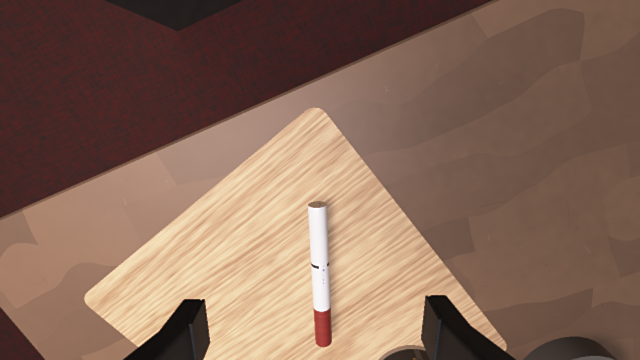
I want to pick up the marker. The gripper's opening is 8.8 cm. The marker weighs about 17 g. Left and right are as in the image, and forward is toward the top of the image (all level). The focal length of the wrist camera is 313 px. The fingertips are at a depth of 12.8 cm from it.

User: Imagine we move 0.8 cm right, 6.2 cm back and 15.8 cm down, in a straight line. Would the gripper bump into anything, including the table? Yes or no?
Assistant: Yes

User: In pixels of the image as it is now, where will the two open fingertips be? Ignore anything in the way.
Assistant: (277, 256) and (369, 254)

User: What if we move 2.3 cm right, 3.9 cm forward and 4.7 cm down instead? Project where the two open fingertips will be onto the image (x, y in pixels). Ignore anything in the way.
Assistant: (274, 193) and (443, 192)
